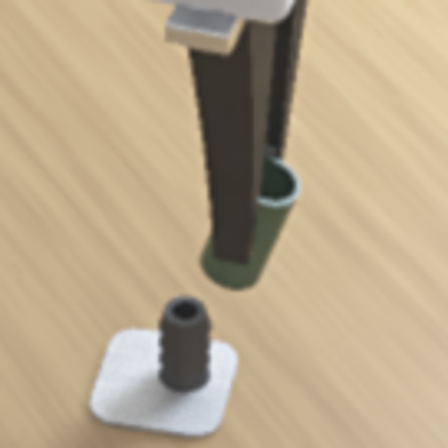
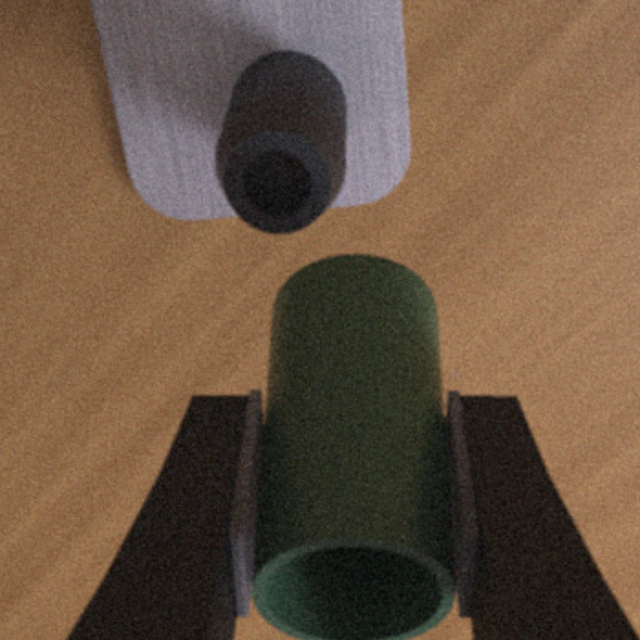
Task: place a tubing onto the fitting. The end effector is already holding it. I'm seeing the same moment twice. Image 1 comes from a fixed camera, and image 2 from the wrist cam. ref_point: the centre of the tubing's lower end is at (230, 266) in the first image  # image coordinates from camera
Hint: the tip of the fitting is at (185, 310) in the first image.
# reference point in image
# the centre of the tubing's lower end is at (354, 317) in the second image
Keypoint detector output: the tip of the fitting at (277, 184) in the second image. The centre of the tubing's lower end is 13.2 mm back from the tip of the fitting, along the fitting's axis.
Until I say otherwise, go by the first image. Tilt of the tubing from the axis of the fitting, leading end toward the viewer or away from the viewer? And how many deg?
Away, 5 degrees
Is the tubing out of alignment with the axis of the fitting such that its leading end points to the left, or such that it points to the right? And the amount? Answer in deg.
Left, 15 degrees
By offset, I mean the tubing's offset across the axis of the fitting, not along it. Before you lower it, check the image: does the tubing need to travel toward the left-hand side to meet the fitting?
Yes
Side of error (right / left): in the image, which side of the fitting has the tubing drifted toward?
Right
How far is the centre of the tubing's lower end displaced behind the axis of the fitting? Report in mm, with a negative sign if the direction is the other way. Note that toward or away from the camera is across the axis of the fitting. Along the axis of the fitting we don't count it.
6.0
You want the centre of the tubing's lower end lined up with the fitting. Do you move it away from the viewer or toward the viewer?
Toward
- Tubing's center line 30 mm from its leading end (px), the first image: (258, 201)
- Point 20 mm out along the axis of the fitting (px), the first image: (185, 263)
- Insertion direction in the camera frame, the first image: [0.05, 0.70, 0.71]
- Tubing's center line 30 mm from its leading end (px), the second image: (353, 520)
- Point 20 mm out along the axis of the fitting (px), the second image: (266, 251)
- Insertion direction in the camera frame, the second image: [0.01, -0.59, 0.80]
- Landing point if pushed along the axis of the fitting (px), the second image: (354, 269)
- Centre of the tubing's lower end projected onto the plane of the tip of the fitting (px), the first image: (229, 297)
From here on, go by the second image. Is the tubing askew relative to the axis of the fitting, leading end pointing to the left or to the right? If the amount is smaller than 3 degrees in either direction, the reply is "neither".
neither
